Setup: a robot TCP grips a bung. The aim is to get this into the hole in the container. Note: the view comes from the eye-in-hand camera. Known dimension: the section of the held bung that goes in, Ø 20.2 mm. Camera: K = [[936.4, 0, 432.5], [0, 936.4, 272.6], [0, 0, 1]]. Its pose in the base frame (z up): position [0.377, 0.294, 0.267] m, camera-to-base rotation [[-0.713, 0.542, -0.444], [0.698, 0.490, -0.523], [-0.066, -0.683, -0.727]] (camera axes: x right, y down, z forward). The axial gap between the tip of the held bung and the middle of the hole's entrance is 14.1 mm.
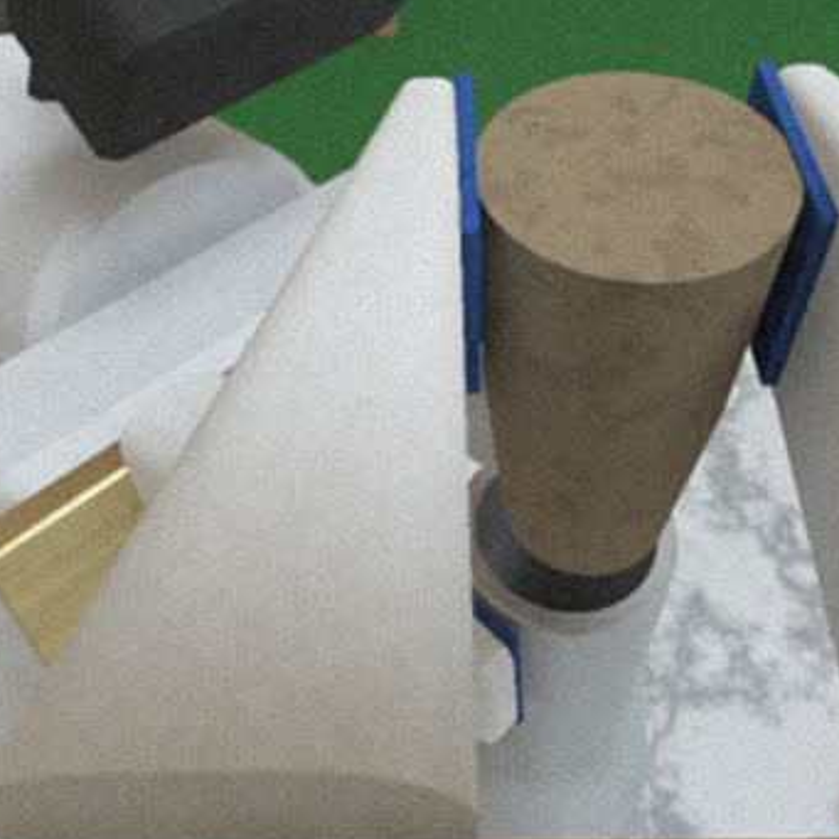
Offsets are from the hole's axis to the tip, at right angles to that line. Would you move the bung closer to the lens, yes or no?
No
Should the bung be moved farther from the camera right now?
Yes
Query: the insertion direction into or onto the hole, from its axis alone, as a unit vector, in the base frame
[0.09, 0.00, -1.00]
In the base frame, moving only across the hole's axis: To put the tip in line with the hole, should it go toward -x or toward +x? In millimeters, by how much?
-x, 3.8 mm
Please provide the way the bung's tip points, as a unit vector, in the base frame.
[0.02, -0.01, -1.00]
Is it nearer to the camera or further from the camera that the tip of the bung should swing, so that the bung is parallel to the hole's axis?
Nearer
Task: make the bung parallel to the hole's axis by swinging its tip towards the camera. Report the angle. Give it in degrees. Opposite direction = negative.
4
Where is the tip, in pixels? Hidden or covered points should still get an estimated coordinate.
(583, 498)
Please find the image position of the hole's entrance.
(565, 527)
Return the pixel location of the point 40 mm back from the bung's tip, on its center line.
(629, 199)
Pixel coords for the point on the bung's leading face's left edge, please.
(504, 482)
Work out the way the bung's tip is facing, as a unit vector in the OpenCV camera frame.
[0.04, 0.69, 0.72]
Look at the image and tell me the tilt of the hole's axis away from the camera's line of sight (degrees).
32°
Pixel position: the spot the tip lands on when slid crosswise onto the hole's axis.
(577, 453)
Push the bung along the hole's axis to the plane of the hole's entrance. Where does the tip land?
(570, 571)
